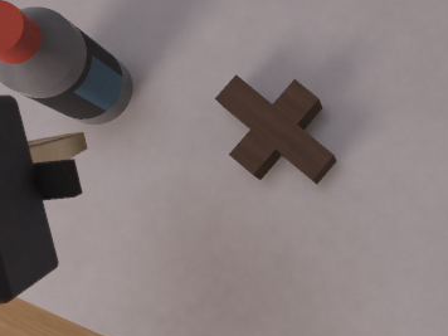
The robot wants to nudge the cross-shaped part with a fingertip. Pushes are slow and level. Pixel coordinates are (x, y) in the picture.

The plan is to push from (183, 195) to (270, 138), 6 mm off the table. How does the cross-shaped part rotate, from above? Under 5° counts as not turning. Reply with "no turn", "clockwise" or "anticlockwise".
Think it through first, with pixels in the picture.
In the picture, it goes mostly right.
The center of mass is at (277, 130).
The push's line passes through the center of mass.
Pushing right, through the center of mass, slides it with almost no turn.
Answer: no turn
